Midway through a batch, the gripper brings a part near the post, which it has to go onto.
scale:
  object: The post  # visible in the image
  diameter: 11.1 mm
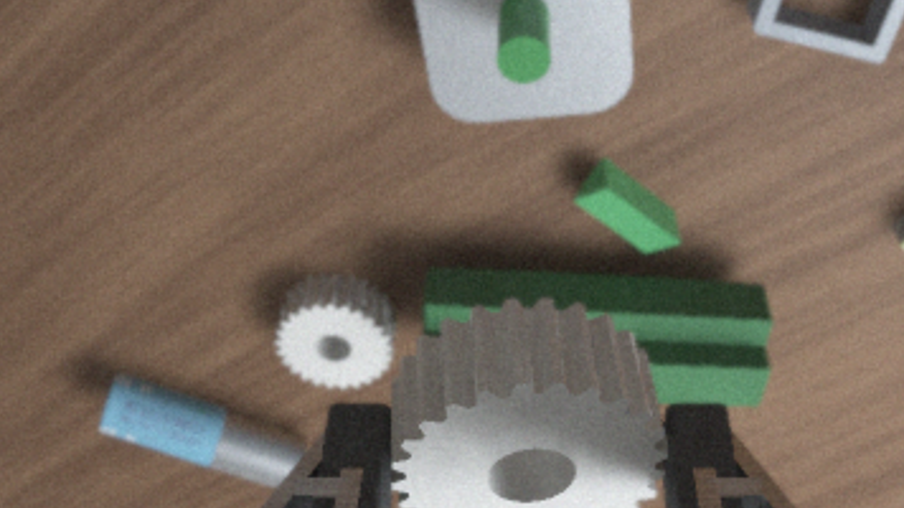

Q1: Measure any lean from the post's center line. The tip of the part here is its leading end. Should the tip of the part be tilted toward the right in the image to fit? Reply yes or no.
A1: yes
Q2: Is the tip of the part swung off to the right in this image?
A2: No.
